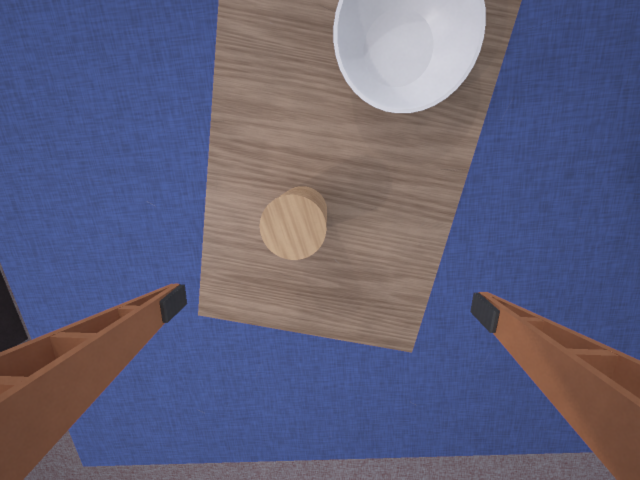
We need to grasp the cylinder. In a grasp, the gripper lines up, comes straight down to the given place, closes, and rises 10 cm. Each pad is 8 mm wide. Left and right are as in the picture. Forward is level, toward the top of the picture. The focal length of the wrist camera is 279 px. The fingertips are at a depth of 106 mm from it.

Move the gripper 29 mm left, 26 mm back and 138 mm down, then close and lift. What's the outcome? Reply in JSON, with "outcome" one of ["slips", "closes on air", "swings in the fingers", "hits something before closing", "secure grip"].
{"outcome": "slips"}
